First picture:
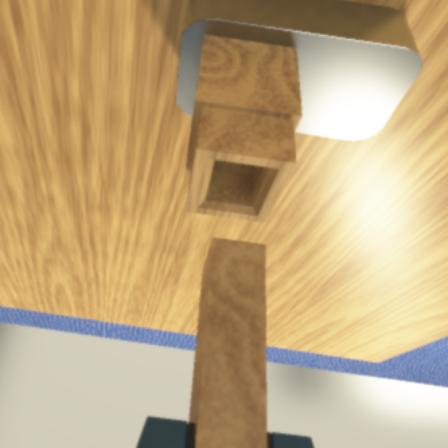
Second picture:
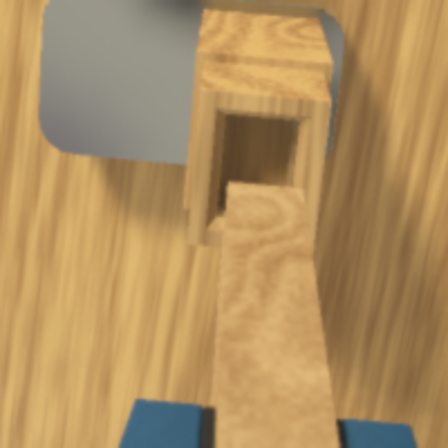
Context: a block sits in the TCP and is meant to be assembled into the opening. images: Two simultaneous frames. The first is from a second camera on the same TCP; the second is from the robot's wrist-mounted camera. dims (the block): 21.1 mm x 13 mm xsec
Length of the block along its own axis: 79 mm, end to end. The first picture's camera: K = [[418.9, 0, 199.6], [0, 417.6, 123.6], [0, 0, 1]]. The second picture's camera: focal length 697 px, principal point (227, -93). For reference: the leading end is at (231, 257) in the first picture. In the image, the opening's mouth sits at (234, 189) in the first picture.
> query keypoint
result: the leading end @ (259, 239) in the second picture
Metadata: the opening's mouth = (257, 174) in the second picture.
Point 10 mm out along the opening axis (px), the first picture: (233, 220)
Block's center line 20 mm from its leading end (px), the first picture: (227, 340)
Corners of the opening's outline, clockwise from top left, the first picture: (214, 163), (270, 171), (252, 212), (204, 205)
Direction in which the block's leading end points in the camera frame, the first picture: [0.09, -0.76, 0.64]
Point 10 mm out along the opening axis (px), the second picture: (258, 203)
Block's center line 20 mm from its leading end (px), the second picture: (262, 325)
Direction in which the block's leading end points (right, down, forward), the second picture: [0.03, -0.17, 0.99]
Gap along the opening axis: 20.7 mm
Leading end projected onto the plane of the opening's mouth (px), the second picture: (257, 175)
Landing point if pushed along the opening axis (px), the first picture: (235, 189)
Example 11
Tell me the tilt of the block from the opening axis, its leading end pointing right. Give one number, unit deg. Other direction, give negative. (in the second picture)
0
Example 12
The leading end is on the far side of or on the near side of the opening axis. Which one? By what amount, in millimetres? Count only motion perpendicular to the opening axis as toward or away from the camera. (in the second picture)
0.2 mm to the far side
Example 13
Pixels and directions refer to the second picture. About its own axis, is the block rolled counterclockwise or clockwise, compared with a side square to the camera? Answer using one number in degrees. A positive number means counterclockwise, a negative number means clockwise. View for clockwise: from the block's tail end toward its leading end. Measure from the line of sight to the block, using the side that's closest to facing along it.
-7
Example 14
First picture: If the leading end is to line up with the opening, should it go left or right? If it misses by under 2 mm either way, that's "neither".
neither
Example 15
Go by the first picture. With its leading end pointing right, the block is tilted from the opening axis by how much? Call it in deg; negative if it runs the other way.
0
